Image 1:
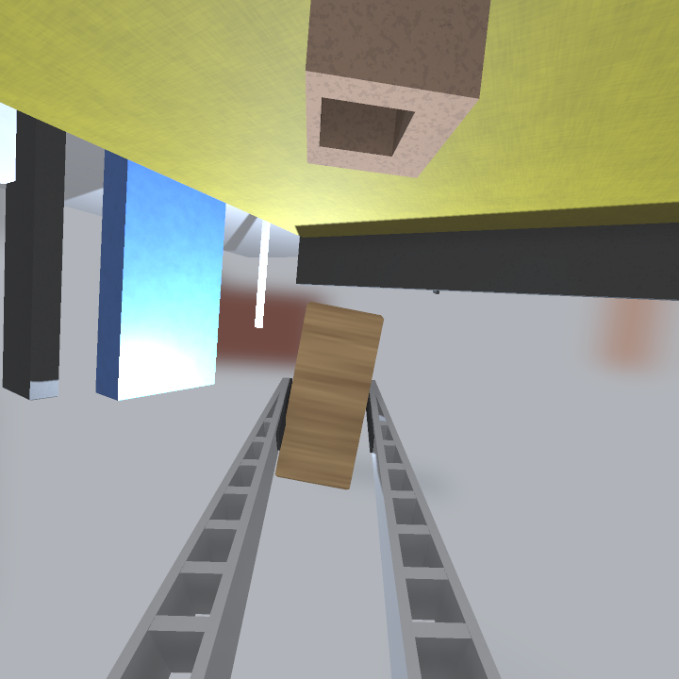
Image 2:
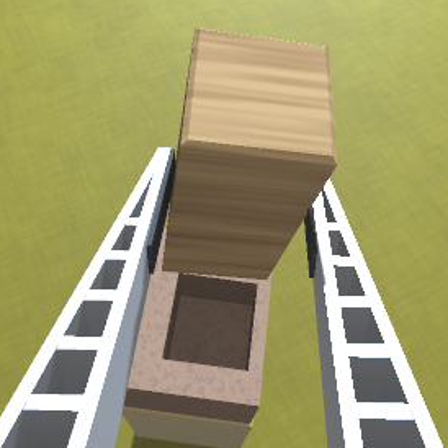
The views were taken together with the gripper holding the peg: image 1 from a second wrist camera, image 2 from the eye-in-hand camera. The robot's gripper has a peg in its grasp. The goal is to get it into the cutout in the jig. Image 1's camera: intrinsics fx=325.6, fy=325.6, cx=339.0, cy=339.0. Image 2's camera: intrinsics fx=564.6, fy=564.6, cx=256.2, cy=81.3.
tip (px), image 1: [345, 309]
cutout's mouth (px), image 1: [361, 131]
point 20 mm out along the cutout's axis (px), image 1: [356, 184]
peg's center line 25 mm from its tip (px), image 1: [334, 367]
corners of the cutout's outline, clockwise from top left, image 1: [321, 97], [415, 111], [392, 156], [319, 146]
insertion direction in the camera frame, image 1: [0.09, -0.99, -0.07]
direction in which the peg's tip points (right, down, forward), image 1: [0.19, -0.98, -0.06]
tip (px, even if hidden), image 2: [217, 227]
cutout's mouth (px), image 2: [211, 319]
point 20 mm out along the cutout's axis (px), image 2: [213, 303]
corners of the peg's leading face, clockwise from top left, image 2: [176, 180], [263, 189], [262, 276], [165, 268]
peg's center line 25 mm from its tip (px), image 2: [229, 189]
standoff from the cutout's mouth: 0.0682 m
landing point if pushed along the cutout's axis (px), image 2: [212, 299]
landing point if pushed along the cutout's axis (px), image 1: [360, 141]
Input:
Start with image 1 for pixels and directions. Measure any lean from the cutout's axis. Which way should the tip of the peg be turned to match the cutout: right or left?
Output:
Left
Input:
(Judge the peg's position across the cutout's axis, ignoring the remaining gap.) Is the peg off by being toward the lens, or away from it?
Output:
Away from the lens, 7.7 mm.
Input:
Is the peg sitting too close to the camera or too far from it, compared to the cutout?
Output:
Too far
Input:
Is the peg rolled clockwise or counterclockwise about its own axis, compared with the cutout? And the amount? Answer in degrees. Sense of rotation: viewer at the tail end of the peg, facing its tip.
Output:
5 deg counterclockwise
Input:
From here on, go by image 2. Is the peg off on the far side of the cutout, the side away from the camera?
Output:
Yes
